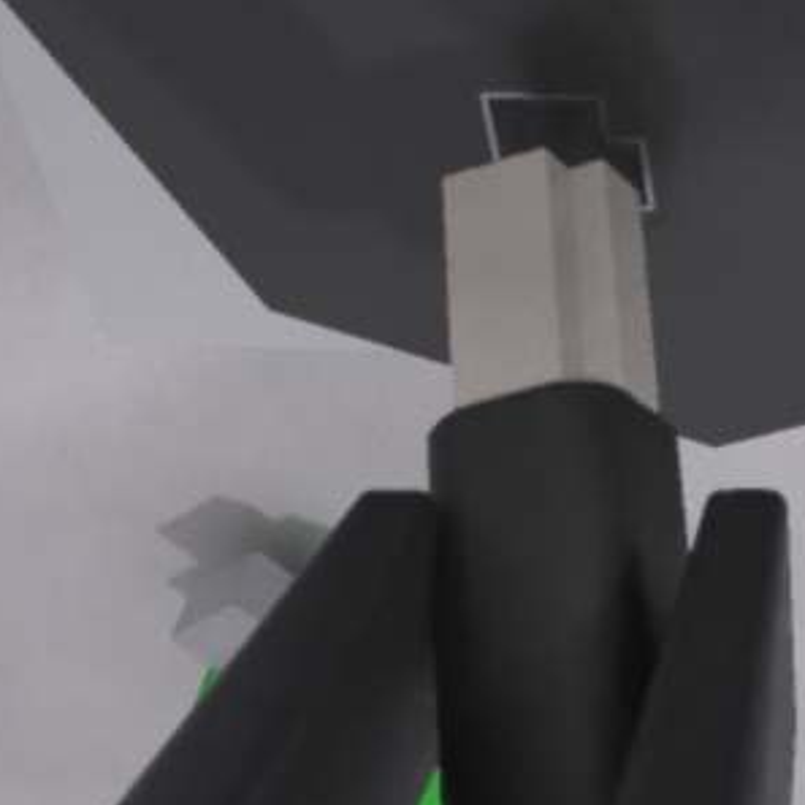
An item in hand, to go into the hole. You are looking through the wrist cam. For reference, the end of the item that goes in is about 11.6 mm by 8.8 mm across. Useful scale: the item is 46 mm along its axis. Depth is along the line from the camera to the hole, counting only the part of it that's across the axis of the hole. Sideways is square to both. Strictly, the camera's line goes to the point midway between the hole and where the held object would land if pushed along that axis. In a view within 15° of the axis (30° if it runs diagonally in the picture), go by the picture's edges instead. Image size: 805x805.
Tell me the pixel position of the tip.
[538, 197]

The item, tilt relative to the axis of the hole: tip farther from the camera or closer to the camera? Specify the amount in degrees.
Closer, 16°

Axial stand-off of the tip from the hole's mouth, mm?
4 mm

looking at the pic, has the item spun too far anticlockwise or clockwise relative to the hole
anticlockwise

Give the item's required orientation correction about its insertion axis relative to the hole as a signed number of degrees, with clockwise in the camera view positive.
16°

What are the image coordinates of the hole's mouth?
[555, 171]

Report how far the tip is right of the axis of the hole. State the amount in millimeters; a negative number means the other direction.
-1

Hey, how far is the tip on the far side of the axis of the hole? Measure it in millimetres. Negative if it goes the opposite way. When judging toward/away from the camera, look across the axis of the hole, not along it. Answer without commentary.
-2

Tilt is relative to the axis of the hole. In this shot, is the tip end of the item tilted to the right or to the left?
It's tilted to the left.

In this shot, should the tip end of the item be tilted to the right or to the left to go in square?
It should be tilted to the right.

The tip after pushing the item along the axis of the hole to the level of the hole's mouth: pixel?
[554, 150]
